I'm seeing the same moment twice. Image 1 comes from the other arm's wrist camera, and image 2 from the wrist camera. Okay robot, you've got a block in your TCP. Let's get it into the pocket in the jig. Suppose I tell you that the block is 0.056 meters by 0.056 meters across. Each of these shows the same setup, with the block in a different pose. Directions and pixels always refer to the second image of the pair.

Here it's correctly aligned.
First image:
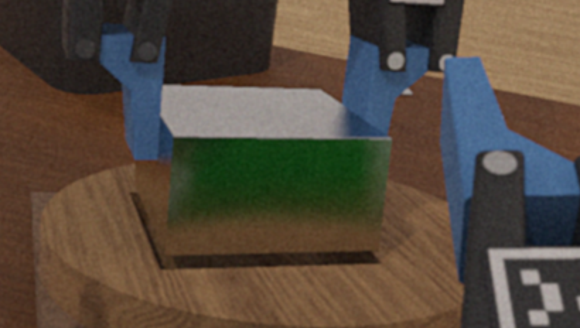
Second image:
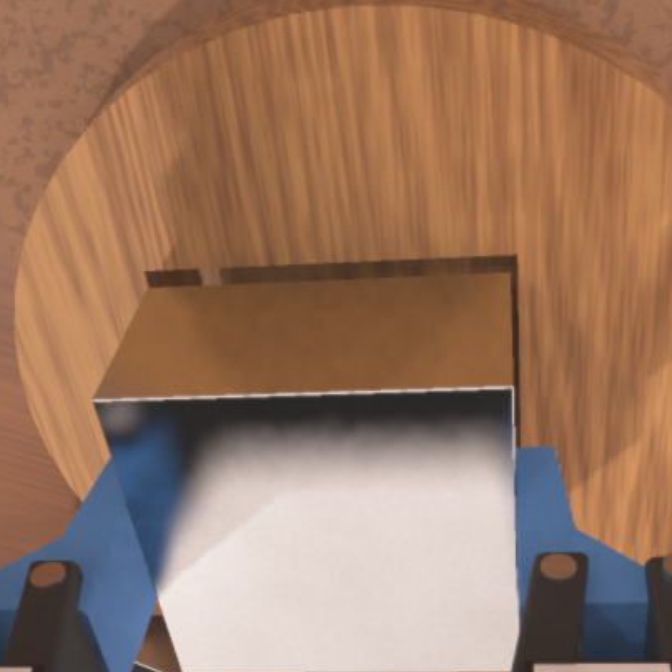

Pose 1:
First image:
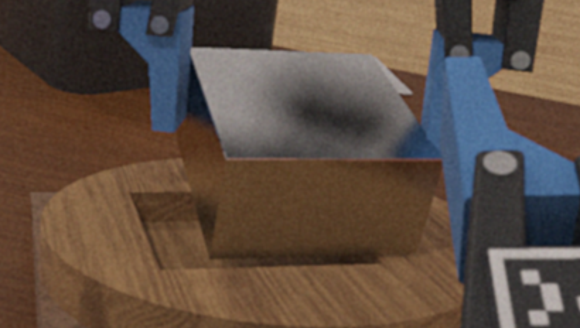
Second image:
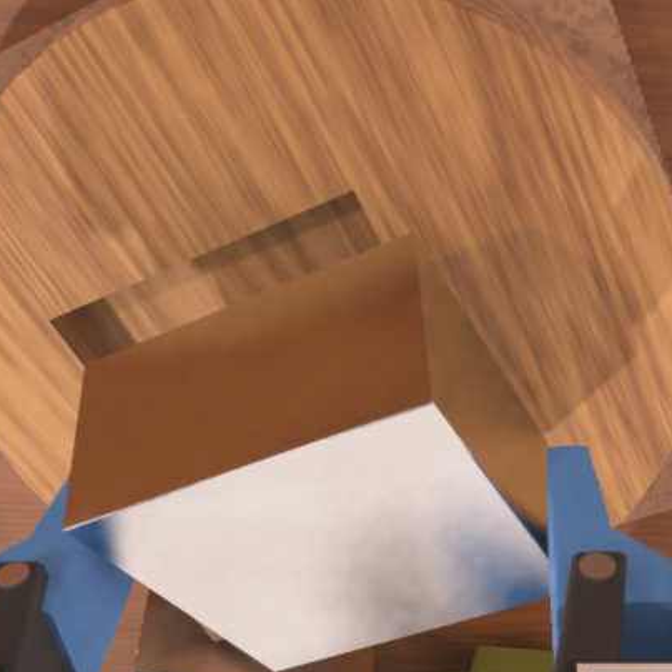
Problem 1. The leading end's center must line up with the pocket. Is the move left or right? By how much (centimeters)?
0.87 cm left

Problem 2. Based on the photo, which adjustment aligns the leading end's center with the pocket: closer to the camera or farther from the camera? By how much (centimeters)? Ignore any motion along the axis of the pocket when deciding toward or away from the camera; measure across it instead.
0.76 cm farther
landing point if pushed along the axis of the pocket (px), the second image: [338, 372]

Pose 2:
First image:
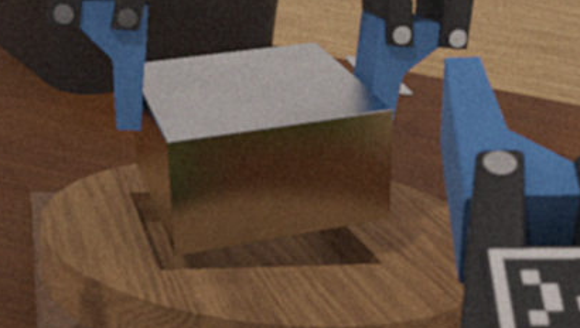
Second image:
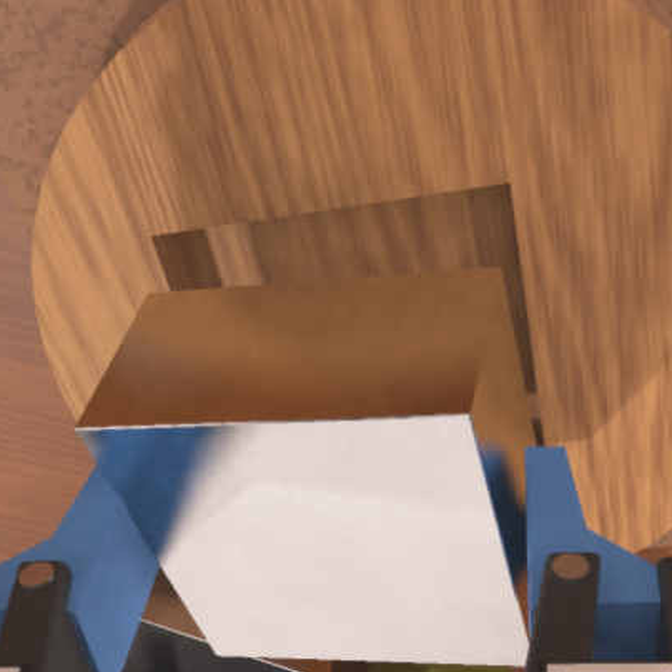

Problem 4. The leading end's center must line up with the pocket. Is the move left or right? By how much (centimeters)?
0.13 cm left

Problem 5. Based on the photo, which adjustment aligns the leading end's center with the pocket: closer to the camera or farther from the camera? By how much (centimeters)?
0.21 cm closer
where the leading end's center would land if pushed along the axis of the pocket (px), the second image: [369, 375]

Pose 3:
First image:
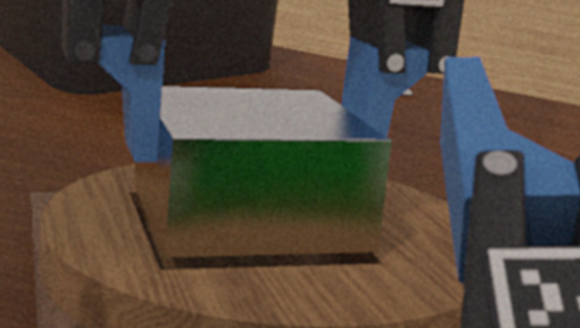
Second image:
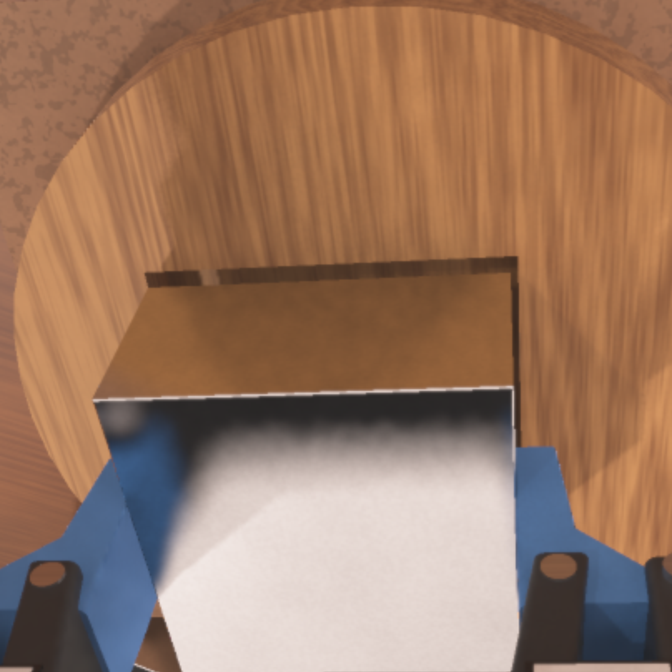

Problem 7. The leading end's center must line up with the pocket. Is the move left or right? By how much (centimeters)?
0.00 cm

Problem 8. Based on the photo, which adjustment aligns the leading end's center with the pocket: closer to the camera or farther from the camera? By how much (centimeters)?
0.00 cm
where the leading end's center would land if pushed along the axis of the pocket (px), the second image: [349, 417]

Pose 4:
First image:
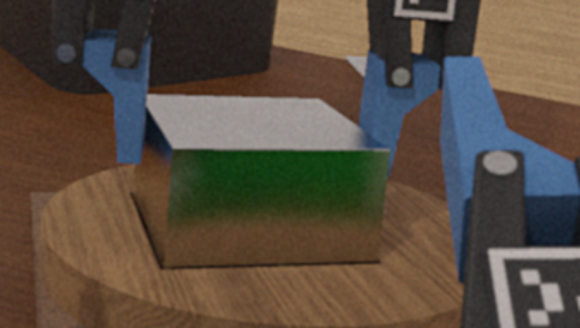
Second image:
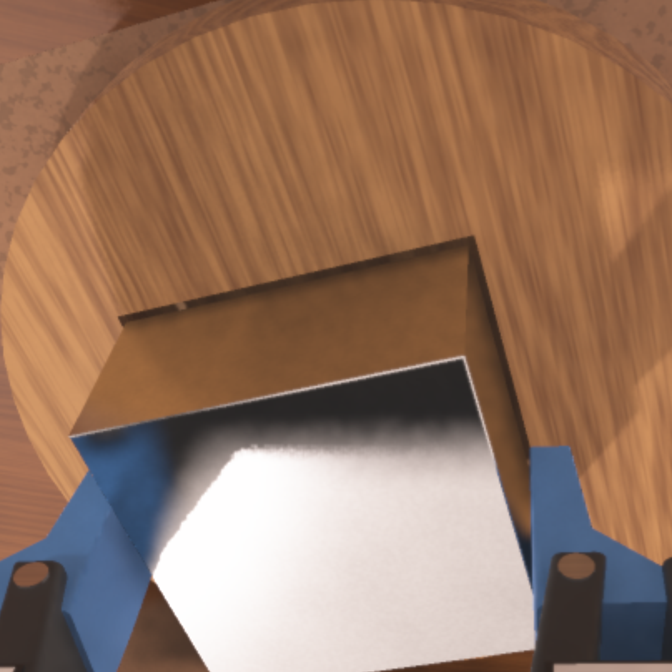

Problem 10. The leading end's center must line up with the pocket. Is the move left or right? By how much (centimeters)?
0.00 cm

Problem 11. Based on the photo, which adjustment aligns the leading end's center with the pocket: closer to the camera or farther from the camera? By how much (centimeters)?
0.00 cm
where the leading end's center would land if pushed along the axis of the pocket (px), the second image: [347, 426]
